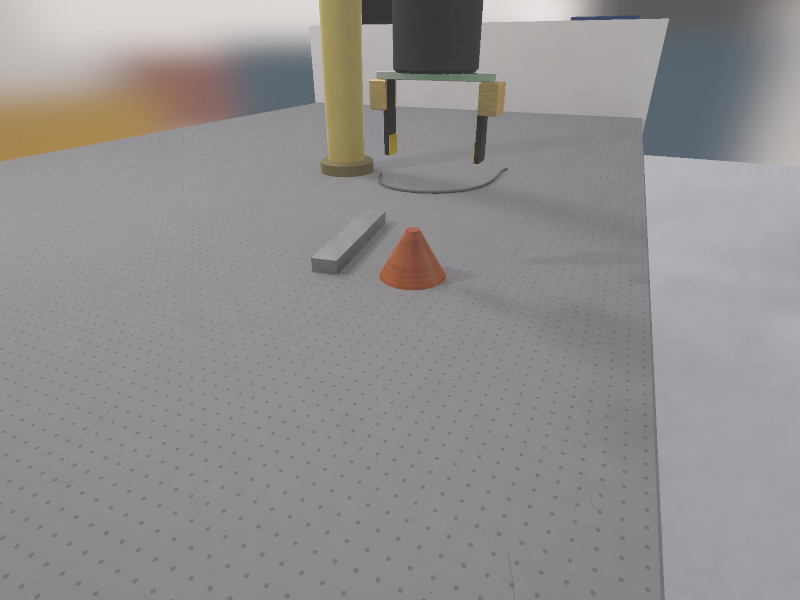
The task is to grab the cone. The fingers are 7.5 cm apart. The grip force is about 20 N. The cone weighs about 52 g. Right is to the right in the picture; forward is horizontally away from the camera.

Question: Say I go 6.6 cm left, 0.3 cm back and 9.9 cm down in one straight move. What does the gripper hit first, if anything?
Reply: The cone
